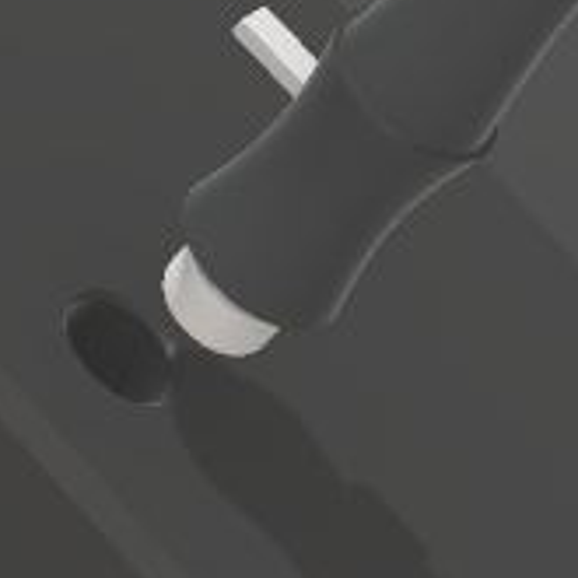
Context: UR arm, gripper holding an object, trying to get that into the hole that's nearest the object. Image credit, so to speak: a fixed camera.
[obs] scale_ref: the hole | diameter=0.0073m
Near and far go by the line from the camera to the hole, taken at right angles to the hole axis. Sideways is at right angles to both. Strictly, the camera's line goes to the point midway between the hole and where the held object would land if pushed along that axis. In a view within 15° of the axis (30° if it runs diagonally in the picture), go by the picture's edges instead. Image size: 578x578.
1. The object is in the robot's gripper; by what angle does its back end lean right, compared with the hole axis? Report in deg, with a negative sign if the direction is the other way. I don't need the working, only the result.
-1.9
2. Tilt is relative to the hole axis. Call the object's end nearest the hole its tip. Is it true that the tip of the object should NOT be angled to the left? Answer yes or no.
no
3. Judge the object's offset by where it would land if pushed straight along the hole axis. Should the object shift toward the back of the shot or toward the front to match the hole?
Toward the front
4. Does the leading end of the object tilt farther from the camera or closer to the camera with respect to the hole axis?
farther
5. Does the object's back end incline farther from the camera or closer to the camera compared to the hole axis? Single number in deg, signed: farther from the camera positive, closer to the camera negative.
-2.9
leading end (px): (213, 307)
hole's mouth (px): (124, 347)
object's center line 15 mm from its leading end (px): (362, 142)
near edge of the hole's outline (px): (97, 374)
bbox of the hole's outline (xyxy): [70, 294, 177, 400]
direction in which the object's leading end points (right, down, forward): [-0.56, 0.62, 0.54]
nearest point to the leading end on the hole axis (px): (168, 301)
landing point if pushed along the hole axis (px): (169, 352)
